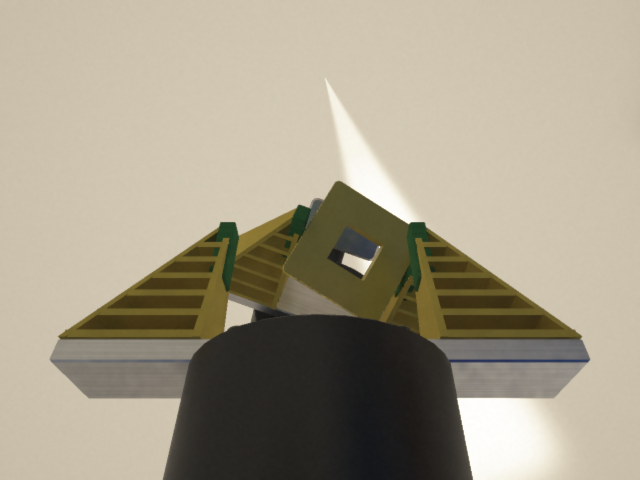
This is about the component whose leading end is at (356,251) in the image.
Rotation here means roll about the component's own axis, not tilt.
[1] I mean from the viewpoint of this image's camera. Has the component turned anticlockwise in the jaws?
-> No
